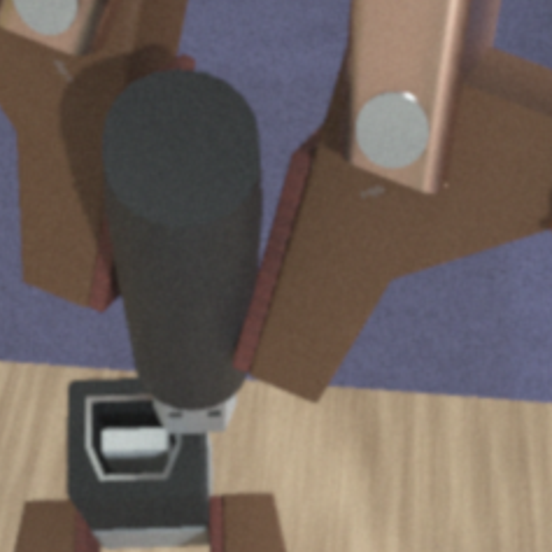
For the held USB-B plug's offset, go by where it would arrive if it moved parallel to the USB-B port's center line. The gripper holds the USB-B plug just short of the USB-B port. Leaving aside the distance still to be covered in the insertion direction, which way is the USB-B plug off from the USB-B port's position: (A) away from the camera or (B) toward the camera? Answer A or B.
A
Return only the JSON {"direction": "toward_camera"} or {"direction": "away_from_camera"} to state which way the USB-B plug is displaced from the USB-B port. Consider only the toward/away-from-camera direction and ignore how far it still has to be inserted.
{"direction": "away_from_camera"}
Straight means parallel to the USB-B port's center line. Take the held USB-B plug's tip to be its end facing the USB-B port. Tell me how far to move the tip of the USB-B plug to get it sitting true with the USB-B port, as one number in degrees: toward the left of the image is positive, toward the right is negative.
-3°
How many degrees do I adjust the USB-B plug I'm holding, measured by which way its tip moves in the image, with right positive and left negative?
3°
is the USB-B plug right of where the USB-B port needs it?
yes
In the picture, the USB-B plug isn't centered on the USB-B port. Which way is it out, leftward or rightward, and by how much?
Rightward, 6.9 mm
